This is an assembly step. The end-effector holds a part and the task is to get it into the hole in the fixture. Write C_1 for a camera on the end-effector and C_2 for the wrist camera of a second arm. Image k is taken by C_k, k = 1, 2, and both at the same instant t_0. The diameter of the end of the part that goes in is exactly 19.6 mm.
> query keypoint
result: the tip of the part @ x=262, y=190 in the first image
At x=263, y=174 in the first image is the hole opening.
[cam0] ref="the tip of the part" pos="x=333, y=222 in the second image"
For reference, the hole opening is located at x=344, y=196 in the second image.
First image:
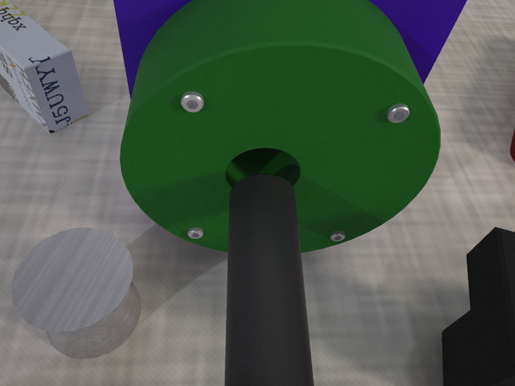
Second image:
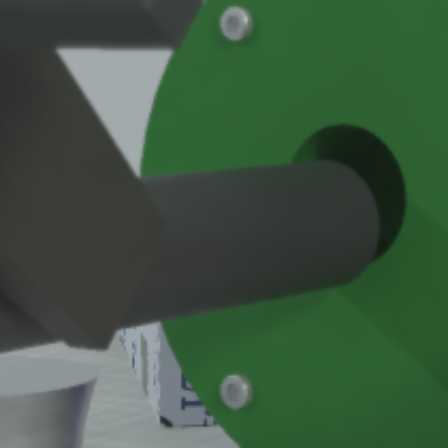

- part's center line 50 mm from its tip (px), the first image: x=268, y=364
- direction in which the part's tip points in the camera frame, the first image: [-0.02, -0.79, 0.61]
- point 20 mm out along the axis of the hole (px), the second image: x=268, y=206
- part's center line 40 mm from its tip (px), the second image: x=161, y=247
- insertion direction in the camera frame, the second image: [0.47, -0.05, 0.88]
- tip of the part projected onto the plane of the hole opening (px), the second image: x=344, y=221
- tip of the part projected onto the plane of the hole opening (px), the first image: x=261, y=182
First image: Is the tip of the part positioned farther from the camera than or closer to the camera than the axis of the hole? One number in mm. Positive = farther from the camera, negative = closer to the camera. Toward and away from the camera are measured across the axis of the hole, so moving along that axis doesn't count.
3.8
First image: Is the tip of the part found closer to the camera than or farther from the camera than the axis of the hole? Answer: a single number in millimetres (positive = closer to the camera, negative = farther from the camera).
-3.8
